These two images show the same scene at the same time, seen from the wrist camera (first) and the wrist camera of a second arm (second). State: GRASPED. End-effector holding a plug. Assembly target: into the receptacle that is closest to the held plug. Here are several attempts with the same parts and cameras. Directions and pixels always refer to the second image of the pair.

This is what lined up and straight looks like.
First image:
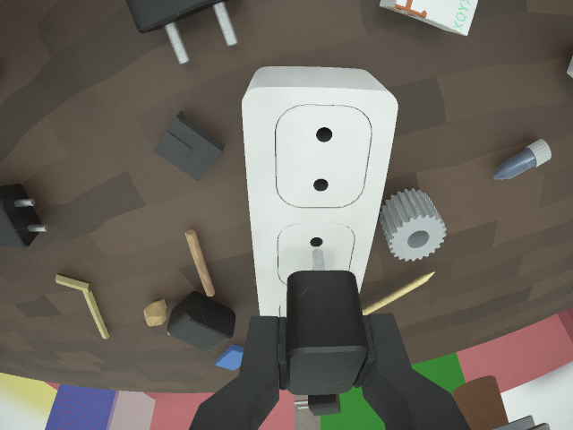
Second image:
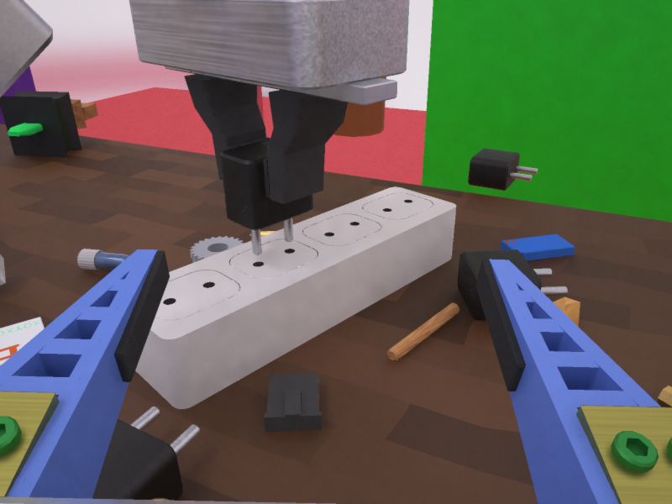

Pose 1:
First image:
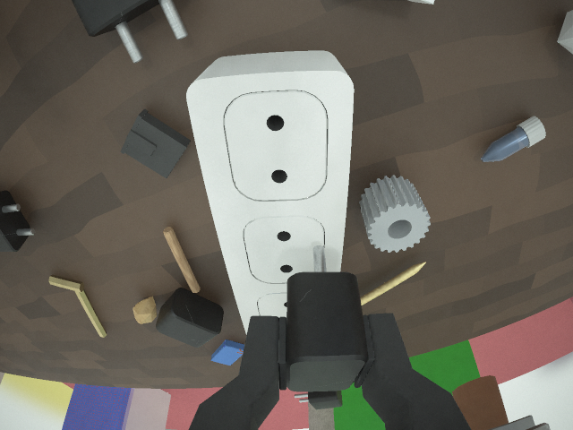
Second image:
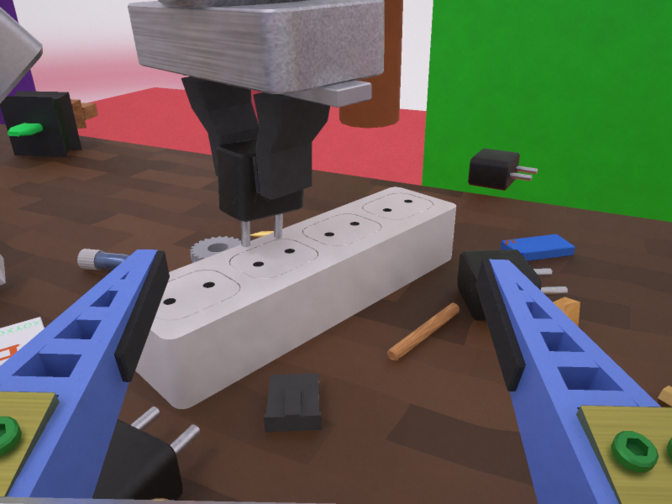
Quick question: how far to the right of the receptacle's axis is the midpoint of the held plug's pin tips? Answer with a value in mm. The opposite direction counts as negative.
-5

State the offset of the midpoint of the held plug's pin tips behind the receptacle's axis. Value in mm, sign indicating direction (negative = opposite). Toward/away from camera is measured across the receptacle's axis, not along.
12

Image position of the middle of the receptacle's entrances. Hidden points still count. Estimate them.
(274, 257)

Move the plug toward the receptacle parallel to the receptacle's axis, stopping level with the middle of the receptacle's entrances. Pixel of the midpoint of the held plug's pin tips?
(262, 247)

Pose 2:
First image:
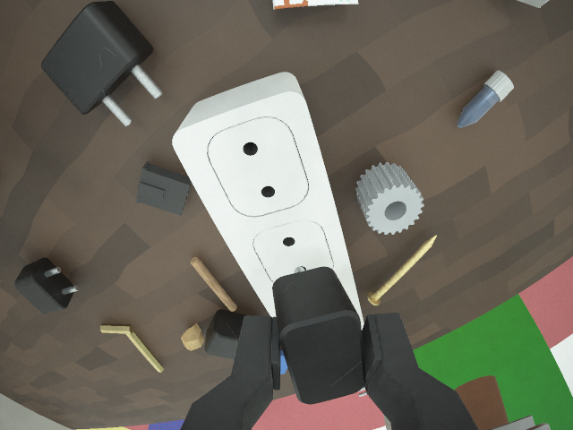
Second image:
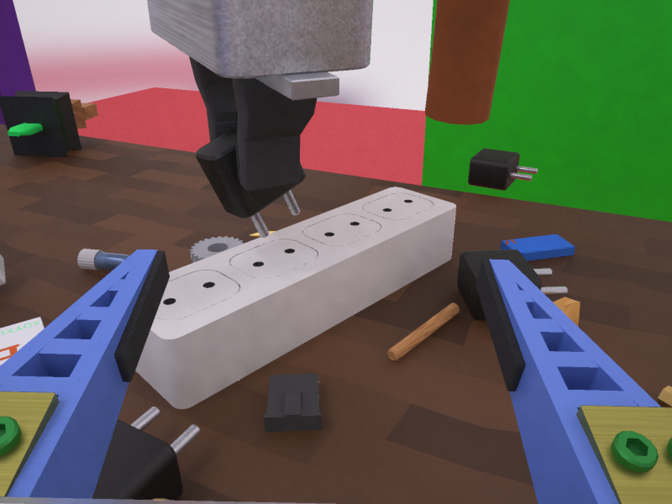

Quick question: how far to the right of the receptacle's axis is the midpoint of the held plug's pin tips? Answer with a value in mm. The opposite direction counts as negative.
4

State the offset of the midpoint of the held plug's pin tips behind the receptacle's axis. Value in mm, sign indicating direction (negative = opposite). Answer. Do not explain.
4

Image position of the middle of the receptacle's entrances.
(274, 257)

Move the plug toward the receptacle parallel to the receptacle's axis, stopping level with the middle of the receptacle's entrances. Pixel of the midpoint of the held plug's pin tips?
(282, 252)

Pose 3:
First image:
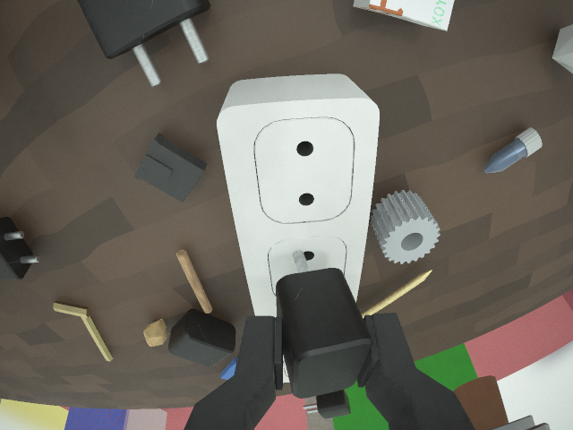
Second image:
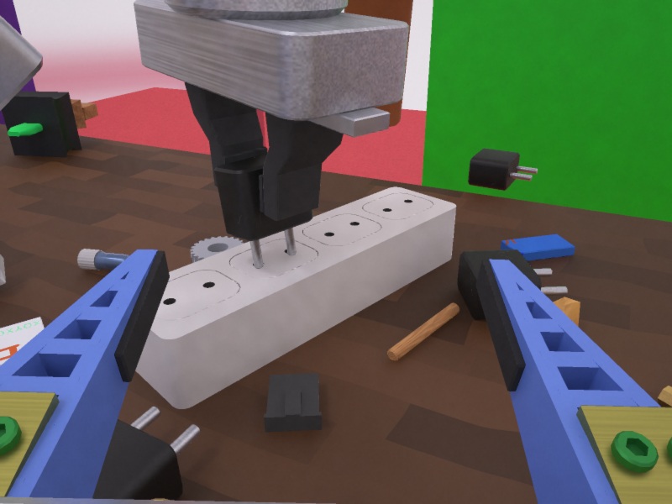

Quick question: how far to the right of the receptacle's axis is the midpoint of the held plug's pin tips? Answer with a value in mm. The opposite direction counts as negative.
1

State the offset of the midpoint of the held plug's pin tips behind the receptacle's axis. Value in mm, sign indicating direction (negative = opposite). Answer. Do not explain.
-5

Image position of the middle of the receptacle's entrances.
(274, 257)

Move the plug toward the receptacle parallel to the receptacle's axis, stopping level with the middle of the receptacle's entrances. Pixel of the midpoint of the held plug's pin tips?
(276, 262)

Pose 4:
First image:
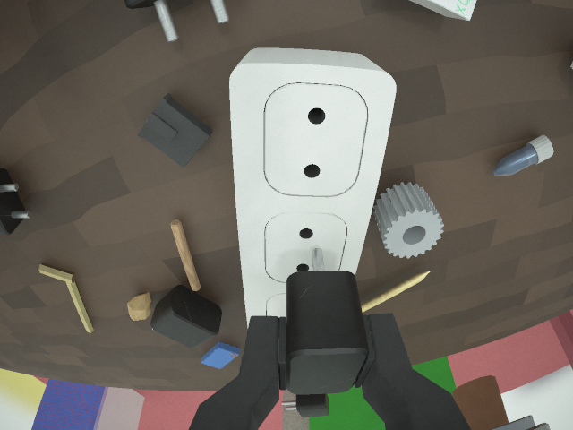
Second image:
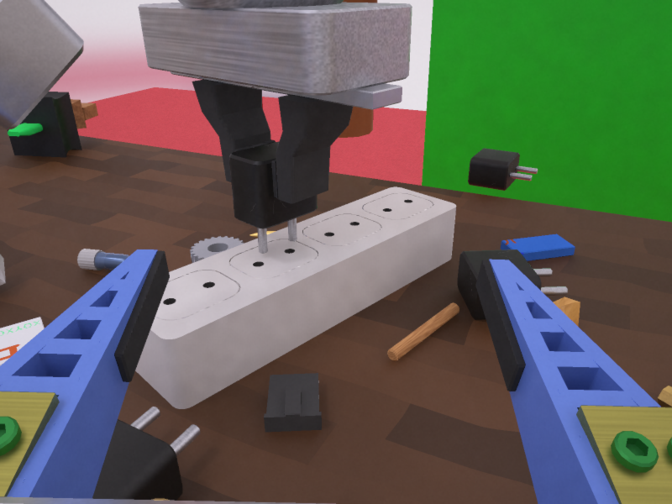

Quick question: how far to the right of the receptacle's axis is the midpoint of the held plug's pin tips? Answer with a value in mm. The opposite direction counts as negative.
2

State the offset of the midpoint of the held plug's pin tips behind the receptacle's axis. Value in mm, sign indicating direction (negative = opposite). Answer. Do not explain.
8

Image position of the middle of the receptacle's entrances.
(274, 257)

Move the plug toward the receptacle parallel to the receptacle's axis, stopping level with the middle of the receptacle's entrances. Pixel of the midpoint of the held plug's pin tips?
(278, 249)

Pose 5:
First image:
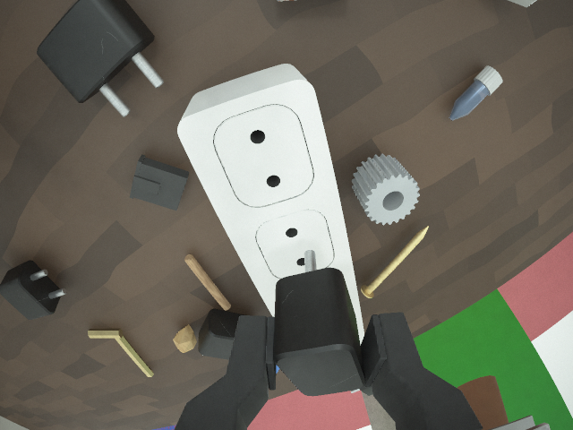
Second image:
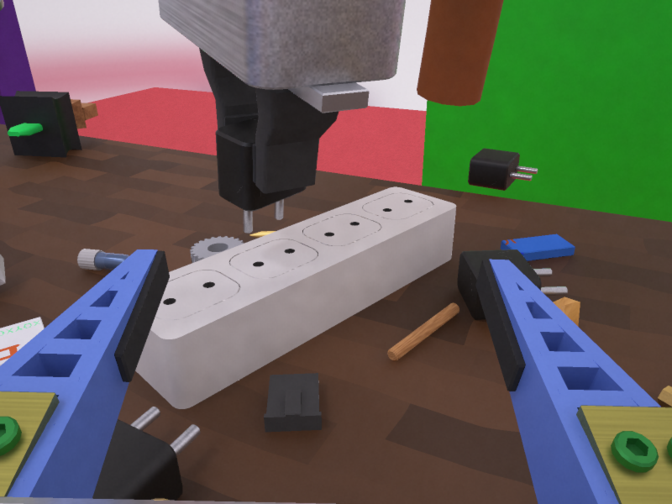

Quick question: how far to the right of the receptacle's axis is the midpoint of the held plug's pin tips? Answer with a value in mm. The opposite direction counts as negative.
-4

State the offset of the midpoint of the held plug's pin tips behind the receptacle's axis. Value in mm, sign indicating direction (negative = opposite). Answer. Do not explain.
4

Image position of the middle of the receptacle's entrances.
(274, 257)

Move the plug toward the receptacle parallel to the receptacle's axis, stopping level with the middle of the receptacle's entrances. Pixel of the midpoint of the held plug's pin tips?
(266, 254)
